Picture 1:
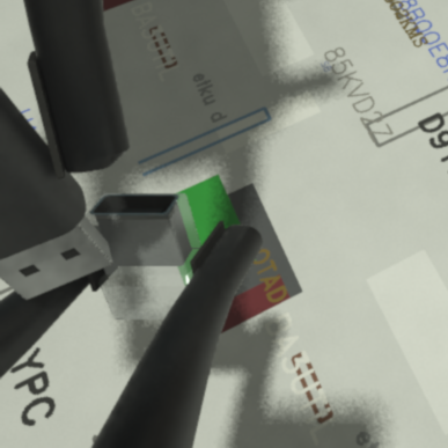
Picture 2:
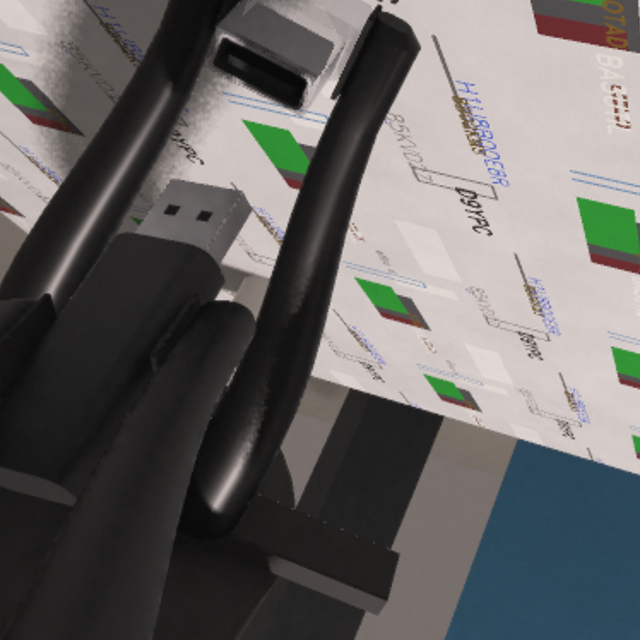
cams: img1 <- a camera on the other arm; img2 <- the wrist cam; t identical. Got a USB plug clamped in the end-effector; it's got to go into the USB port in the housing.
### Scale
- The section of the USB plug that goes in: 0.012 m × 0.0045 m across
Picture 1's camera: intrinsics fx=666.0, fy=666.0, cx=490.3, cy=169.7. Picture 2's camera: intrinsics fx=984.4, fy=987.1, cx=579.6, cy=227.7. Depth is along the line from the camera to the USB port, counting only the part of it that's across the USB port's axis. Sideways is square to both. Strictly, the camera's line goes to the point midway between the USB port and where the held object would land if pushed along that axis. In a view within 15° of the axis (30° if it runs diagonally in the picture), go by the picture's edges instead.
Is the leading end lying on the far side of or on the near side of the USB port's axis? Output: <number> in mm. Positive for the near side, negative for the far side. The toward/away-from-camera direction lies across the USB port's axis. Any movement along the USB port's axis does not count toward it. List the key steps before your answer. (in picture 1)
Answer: Picture 1: leading end at [68, 270], USB port at [135, 204]
Picture 2: leading end at [212, 193], USB port at [260, 72]
Let g be the gap along the axis, d the offset away from picture 1's camera, and s the offset to the right in picture 1
s ≈ -12.0 mm
In picture 1 it looks -6.5 mm out along the axis: 0.86 g + 0.51 d + 0.03 s = -6.5
In picture 2 it looks 18.4 mm out along the axis: 0.58 g - 0.53 d - 0.62 s = 18.4
Solving: g = 3.1 mm, d = -17.3 mm
So: +17.3
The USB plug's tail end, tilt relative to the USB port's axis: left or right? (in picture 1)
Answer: Left
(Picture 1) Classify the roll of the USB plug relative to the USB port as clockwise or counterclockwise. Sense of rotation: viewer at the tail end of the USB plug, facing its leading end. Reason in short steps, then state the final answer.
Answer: Across its leading end, its midline runs from [24, 289] to [111, 253]
Matched to the USB port, that would run from [27, 270] to [109, 270]
So it's rolled about 30° counterclockwise
So: Counterclockwise
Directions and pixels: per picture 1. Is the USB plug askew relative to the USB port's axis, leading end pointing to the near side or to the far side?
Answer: Far side
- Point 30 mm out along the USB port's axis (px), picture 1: [78, 43]
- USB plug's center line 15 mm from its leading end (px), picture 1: [10, 211]
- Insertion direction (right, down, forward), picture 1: [0.00, 0.84, 0.54]
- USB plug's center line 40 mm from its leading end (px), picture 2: [57, 434]
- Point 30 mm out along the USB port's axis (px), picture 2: [164, 191]
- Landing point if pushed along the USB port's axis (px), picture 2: [221, 182]
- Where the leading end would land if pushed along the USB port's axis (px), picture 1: [75, 286]
